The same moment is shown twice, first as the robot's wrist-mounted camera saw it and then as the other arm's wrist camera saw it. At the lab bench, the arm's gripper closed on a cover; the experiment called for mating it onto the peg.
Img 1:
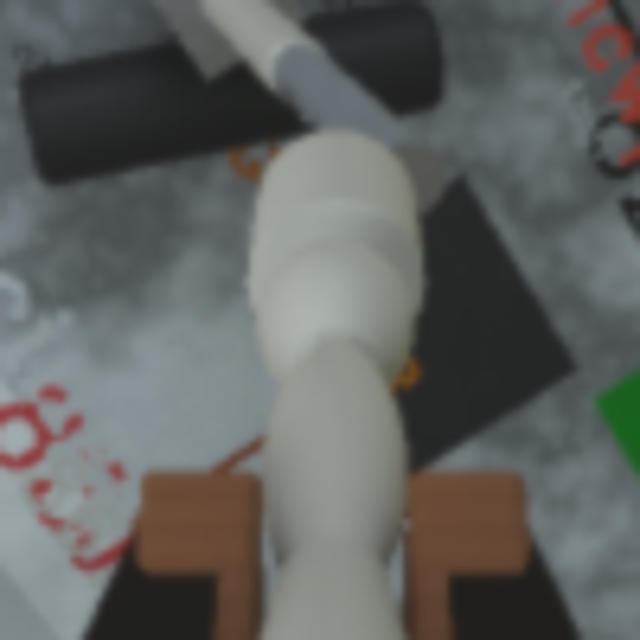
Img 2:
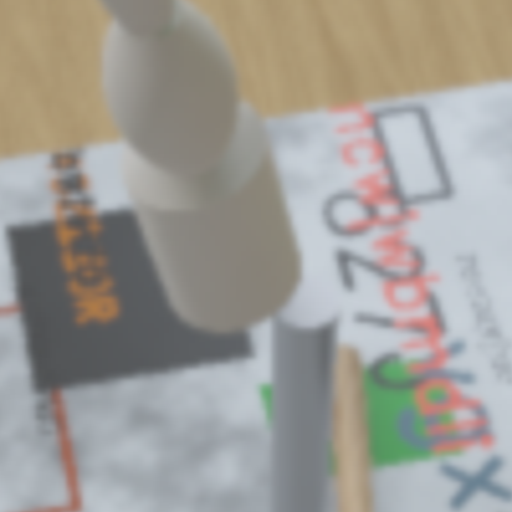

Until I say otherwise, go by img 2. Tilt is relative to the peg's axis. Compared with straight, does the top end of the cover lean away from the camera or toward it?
toward
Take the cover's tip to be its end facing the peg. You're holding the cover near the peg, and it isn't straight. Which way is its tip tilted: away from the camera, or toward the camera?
away
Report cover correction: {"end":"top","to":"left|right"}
{"end":"top","to":"right"}
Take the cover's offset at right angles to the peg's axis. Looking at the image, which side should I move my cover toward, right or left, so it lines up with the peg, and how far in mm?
Right, 7.8 mm
